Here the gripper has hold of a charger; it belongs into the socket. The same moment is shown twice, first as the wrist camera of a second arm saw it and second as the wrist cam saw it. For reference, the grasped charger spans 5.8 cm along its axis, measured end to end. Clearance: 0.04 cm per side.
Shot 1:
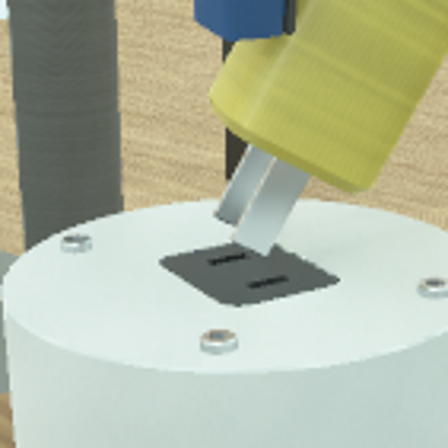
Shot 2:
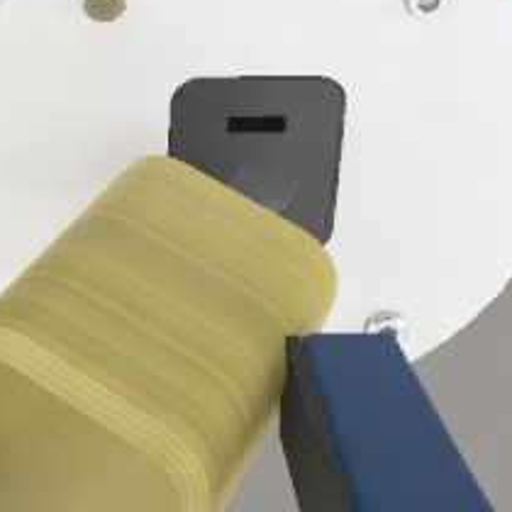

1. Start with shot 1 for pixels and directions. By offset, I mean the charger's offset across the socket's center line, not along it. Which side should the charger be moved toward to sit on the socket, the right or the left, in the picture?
right
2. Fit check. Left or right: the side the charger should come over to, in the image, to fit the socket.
Right
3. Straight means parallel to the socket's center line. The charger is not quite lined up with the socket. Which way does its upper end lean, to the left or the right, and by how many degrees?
To the right, 29.5°
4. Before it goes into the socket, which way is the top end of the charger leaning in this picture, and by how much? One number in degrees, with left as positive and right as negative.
-29.5°
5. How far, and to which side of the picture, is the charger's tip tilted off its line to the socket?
29.5° to the left
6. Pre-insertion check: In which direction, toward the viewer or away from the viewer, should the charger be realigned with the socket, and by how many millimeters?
Toward the viewer, 2.9 mm
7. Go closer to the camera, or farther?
Closer.
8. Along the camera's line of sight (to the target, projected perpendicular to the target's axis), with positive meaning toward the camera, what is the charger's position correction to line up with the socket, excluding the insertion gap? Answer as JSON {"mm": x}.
{"mm": 2.9}
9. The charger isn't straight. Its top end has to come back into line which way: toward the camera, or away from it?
toward
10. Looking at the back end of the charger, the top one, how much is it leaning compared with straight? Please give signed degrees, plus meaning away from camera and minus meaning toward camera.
+7.2°
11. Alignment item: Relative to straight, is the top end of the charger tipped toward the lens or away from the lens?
The top end is tipped 7.2° away from the lens.
